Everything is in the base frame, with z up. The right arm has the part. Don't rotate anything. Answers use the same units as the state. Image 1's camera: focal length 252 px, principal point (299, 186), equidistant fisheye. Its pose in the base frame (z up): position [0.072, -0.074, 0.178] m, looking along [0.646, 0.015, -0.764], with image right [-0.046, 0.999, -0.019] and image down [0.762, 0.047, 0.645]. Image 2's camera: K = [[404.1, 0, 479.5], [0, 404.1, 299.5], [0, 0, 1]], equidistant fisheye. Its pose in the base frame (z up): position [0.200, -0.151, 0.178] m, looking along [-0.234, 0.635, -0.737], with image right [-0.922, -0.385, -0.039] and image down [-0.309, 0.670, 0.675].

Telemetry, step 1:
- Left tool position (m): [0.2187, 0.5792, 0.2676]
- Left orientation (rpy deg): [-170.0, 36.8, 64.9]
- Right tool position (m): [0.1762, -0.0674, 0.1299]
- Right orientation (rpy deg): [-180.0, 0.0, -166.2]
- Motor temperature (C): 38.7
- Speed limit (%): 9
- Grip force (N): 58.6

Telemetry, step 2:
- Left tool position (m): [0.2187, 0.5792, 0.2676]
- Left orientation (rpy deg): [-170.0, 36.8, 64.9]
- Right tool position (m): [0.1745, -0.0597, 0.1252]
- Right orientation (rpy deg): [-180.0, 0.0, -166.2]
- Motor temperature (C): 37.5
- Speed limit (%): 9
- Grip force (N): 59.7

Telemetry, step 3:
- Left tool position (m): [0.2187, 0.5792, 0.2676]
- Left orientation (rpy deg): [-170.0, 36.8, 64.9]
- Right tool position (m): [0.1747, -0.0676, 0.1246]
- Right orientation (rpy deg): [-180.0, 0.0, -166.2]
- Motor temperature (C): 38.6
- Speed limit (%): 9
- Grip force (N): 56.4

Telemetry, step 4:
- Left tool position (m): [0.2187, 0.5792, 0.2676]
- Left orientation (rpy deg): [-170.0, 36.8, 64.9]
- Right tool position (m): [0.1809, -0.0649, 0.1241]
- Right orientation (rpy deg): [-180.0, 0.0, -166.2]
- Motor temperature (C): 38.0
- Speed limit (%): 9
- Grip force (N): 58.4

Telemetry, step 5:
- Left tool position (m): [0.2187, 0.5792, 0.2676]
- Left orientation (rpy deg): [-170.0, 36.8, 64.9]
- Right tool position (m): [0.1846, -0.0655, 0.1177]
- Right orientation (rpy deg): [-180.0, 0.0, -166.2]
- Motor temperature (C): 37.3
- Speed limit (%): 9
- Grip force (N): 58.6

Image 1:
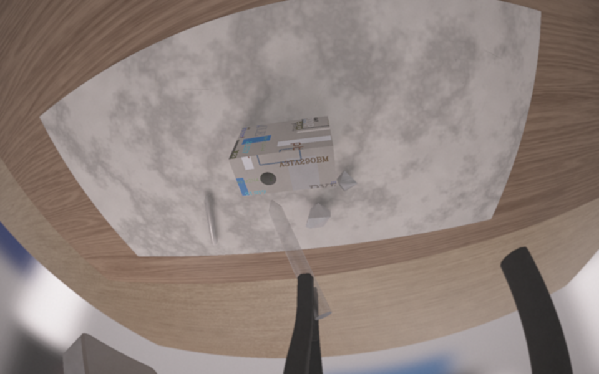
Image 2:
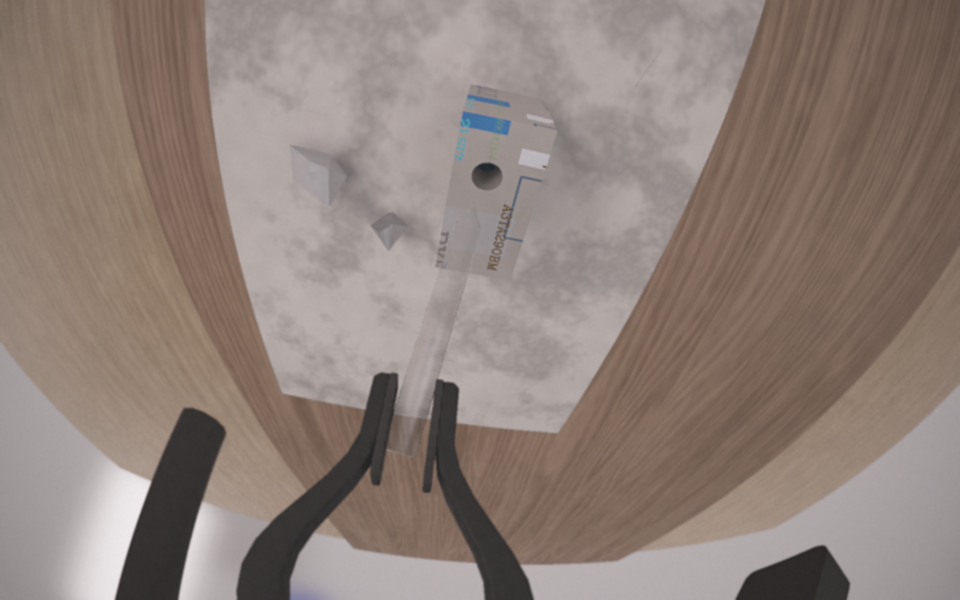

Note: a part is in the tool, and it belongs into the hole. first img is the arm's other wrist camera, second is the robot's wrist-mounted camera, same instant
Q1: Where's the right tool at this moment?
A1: [0.1846, -0.0655, 0.1177]

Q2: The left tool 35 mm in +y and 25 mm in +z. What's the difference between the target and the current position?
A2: [0.0000, 0.0350, 0.0250]

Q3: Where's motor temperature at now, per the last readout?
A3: 37.3 C

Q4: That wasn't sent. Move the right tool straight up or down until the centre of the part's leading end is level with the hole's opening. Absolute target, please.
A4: [0.1846, -0.0655, 0.0983]
